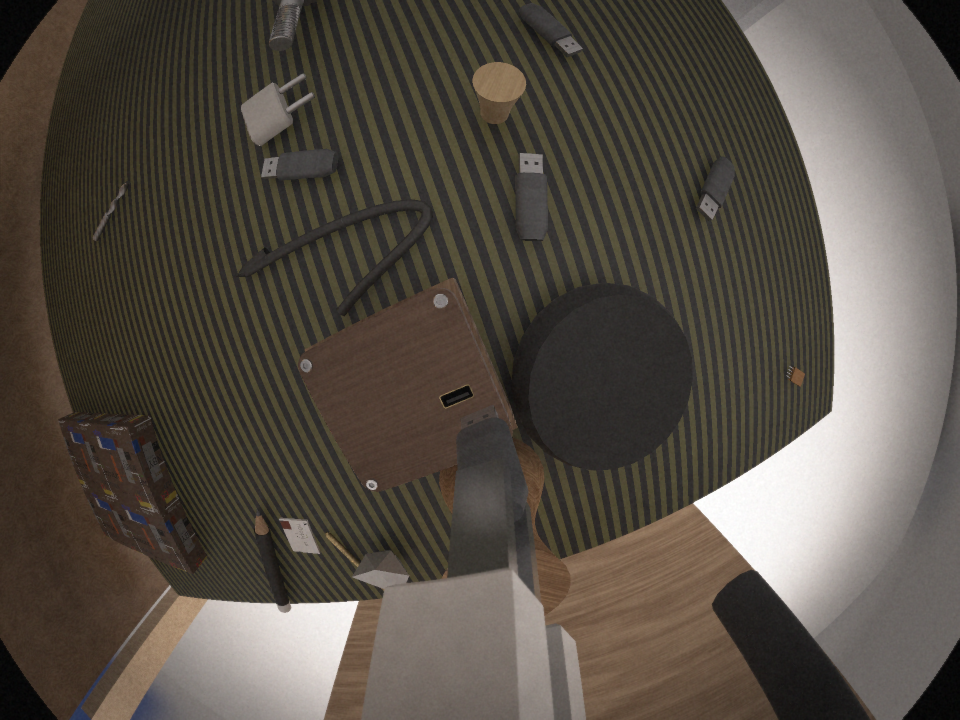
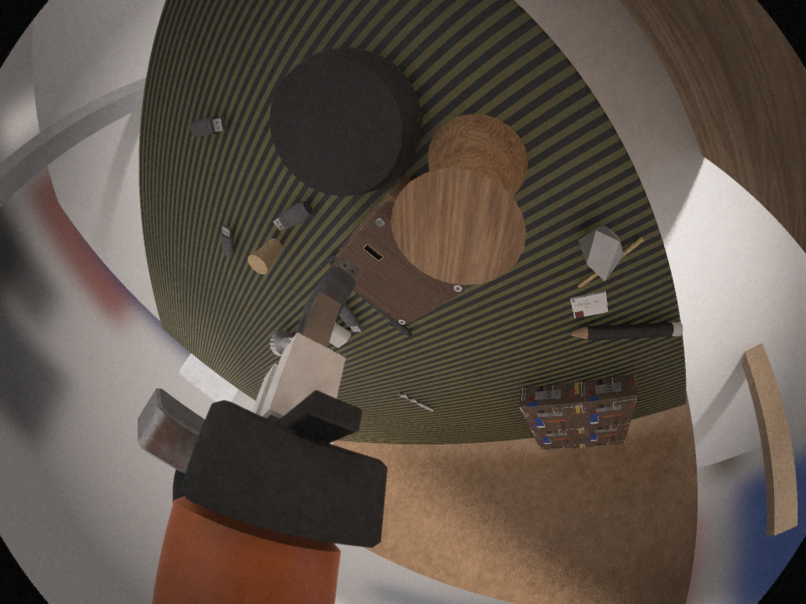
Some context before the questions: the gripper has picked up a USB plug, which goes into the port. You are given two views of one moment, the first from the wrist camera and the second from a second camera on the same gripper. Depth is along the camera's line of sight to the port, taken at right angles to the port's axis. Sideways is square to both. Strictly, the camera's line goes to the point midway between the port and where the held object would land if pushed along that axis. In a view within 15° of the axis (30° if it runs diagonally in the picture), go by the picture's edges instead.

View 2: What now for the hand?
Swing the USB plug's tail end 8° away from the viewer, pivoting on its tip. Move the USB plug 7.4 mm to the right and 4.0 mm away from the viewer. Then slide it straight in.
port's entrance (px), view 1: [456, 396]
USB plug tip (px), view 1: [479, 416]
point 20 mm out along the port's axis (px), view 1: [454, 414]
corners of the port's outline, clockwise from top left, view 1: [439, 396], [468, 384], [473, 396], [445, 407]
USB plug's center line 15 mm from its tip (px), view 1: [483, 440]
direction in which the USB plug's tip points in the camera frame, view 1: [-0.09, -0.33, 0.94]
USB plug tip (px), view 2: [350, 265]
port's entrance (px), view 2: [373, 252]
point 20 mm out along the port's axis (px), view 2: [360, 272]
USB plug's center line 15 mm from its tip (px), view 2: [340, 280]
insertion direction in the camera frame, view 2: [0.30, -0.71, 0.64]
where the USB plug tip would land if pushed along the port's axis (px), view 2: [365, 242]
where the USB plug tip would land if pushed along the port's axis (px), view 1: [477, 395]

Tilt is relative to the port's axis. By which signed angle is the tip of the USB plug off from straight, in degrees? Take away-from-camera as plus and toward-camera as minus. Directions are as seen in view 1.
-7°

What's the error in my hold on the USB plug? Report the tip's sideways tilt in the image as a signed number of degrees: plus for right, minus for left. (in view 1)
-3°

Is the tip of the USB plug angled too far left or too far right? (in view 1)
Too far left
